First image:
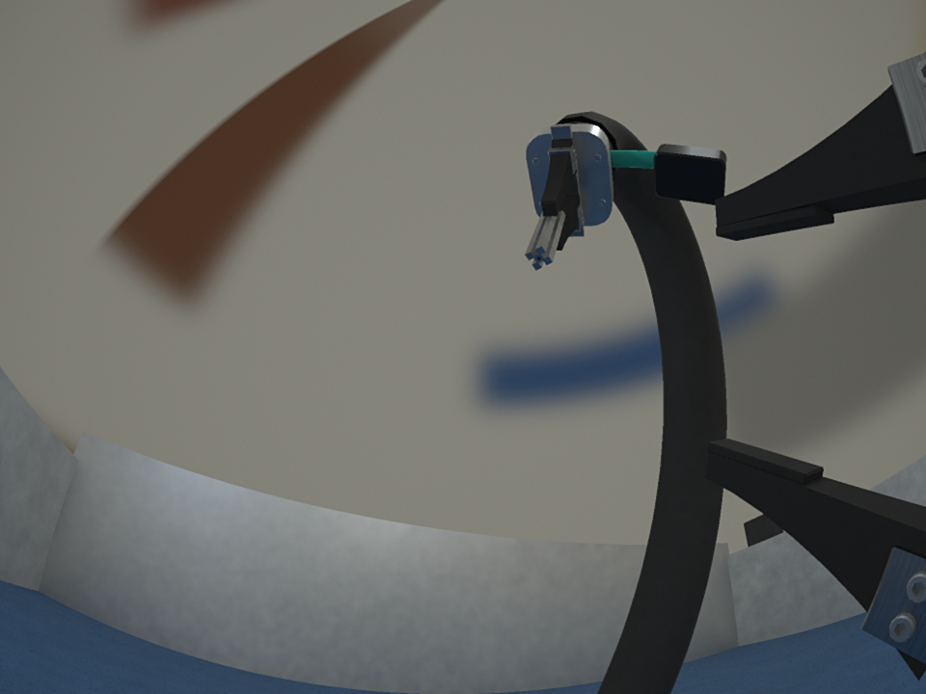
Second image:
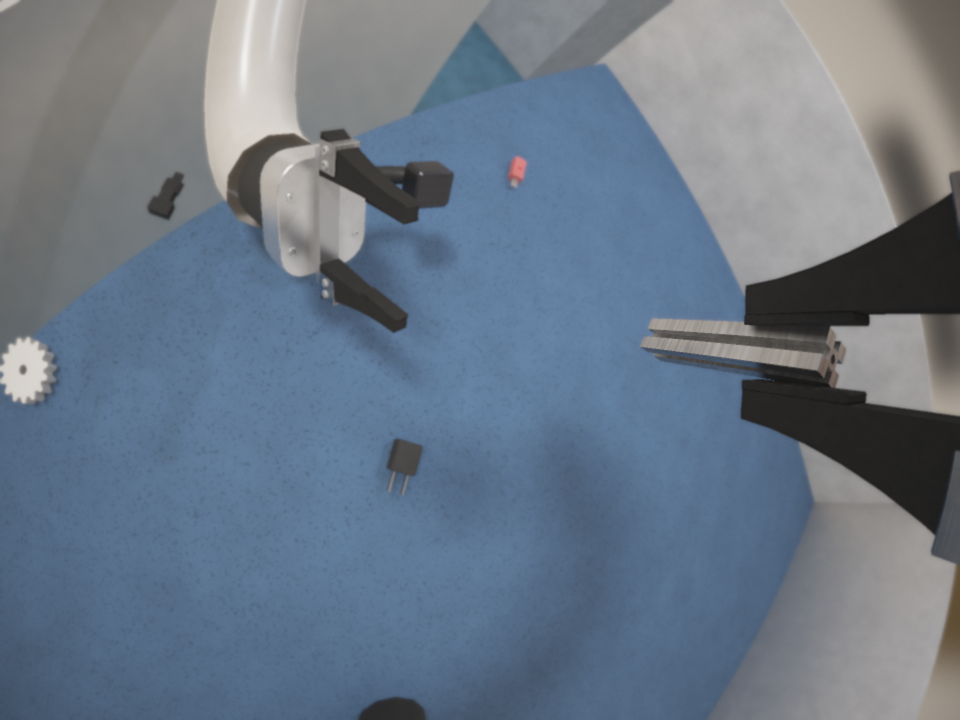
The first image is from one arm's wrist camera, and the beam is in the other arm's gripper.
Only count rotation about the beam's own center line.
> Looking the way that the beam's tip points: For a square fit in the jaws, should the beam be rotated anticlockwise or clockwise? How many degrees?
anticlockwise, 26°
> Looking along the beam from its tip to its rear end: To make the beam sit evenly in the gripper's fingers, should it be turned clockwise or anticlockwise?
clockwise
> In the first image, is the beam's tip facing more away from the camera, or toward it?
toward
